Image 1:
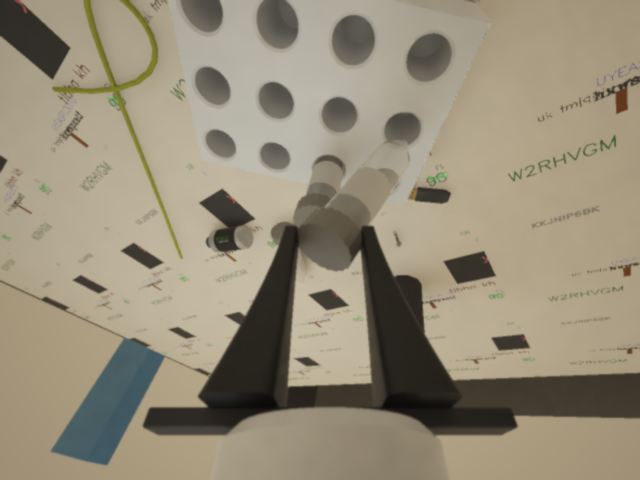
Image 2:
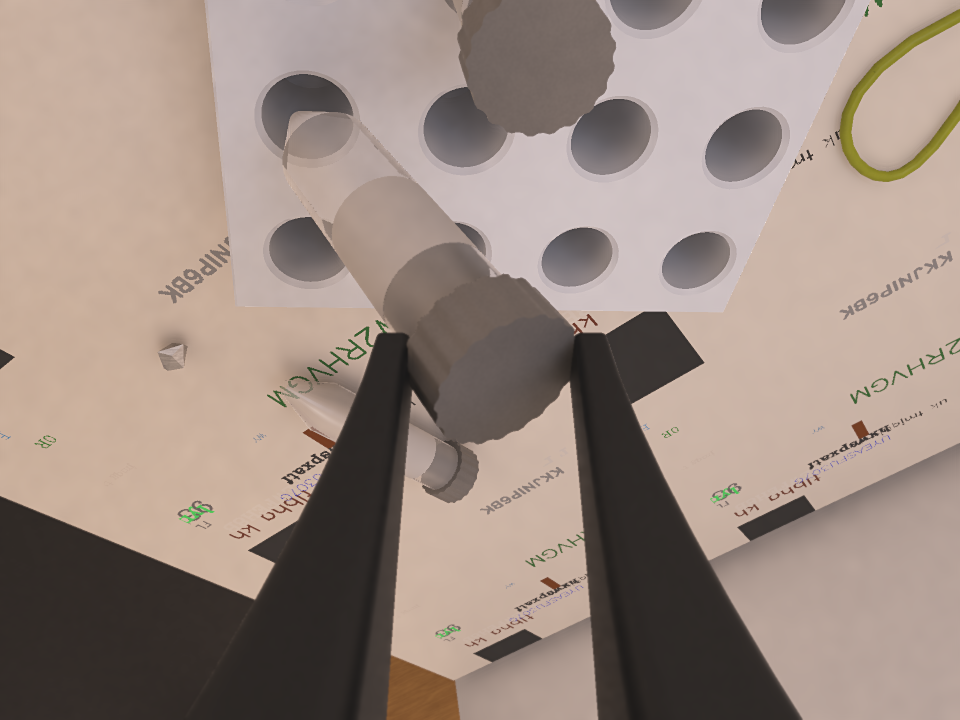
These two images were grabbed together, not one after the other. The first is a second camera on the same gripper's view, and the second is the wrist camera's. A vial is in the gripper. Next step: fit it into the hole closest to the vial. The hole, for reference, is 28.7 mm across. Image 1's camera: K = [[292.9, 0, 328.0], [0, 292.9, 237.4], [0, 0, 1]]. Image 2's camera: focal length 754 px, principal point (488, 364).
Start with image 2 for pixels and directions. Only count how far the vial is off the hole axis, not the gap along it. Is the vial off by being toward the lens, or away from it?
Toward the lens, 4.6 mm.

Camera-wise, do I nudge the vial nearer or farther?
farther

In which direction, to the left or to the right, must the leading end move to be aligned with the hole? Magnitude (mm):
2.4 mm right

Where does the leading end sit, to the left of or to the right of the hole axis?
left
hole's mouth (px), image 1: (402, 131)
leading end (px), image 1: (403, 143)
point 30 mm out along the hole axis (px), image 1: (402, 151)
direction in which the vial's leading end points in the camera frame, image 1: [0.49, -0.64, 0.59]
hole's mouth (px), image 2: (308, 121)
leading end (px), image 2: (300, 121)
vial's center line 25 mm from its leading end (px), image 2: (330, 159)
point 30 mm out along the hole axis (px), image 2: (307, 170)
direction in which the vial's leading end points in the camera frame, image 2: [-0.49, -0.62, 0.61]
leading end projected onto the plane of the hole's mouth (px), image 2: (300, 106)
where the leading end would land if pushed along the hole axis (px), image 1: (403, 137)

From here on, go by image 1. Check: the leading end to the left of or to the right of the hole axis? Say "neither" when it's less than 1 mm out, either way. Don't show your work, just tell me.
neither
